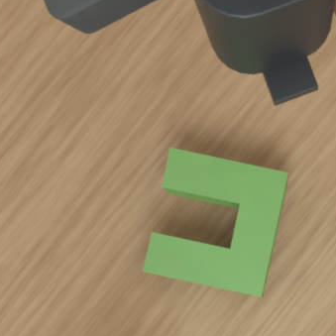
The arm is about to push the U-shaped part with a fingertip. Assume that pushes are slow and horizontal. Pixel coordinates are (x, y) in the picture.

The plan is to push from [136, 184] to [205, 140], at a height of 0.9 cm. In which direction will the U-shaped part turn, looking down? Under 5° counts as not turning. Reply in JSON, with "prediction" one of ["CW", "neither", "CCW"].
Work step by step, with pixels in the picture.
In the picture, it goes mostly right.
The center of mass is at [223, 225].
The push's line passes above the center of mass.
Pushing right, above the center of mass, turns it clockwise.
Answer: {"prediction": "CW"}
